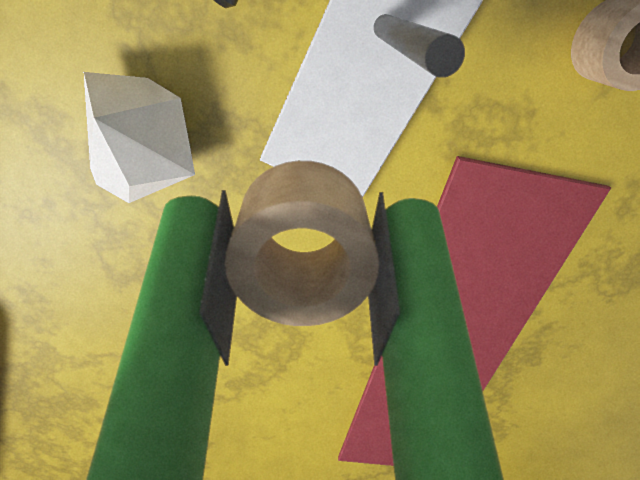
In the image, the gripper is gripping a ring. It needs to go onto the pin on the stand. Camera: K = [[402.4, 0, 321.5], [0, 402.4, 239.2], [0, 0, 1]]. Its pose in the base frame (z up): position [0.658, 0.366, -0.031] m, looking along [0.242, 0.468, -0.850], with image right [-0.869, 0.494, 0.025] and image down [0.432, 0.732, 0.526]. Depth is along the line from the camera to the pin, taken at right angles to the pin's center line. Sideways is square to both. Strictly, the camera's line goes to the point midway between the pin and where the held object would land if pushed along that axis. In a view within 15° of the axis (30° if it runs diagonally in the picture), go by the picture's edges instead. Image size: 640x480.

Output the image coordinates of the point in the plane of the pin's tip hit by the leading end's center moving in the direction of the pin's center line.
(304, 213)
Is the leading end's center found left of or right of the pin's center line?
left
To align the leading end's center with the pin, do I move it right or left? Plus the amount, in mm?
right, 32 mm
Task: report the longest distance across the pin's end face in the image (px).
45 px
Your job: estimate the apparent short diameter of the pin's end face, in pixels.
38 px
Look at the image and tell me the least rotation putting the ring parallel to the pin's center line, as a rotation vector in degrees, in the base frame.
[0, 0, 0]
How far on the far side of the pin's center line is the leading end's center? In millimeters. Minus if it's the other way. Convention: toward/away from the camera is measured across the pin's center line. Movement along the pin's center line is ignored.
17
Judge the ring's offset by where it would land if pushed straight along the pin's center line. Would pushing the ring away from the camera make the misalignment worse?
Yes
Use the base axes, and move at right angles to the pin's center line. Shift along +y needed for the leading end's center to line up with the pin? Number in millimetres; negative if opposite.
-13
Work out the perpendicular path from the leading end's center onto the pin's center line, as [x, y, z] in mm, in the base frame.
[-34.1, -12.9, 0.0]
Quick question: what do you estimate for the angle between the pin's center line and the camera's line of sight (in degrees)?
18°
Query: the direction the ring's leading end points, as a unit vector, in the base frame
[0.00, 0.00, -1.00]
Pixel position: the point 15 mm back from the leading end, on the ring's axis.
(302, 264)
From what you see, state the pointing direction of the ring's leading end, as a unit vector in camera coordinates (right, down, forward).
[-0.02, -0.53, 0.85]
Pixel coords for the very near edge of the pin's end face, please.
(440, 35)
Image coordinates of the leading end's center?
(303, 219)
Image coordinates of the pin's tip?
(444, 56)
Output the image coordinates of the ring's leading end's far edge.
(327, 265)
